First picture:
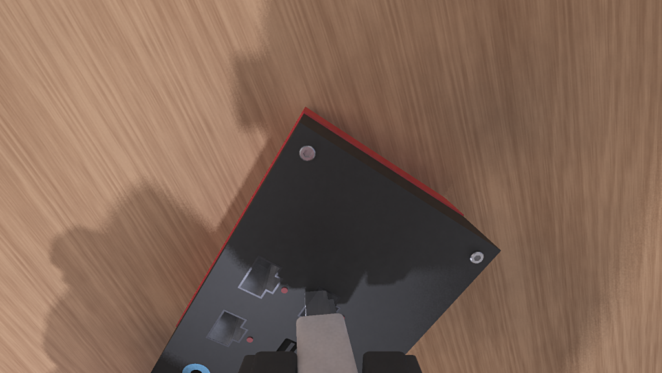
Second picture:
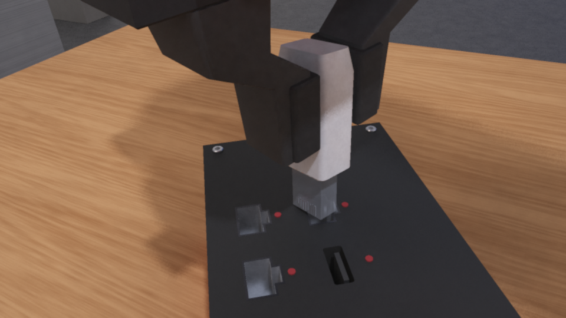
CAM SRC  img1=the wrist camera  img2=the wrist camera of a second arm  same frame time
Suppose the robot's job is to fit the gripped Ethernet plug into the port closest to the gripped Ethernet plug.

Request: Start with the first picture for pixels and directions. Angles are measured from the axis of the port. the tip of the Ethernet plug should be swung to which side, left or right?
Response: right

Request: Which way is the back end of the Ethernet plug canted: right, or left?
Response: It's canted right.

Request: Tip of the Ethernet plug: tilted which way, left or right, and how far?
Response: 5° to the left

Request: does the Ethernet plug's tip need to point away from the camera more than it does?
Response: no

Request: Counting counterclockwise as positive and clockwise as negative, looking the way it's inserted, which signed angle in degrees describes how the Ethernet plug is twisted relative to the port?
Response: 33°

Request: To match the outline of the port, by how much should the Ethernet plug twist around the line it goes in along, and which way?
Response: Clockwise, 33°.

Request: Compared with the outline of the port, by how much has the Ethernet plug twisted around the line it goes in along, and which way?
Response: Anticlockwise, 33°.

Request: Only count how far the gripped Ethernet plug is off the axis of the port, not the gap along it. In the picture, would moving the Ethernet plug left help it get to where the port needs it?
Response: No
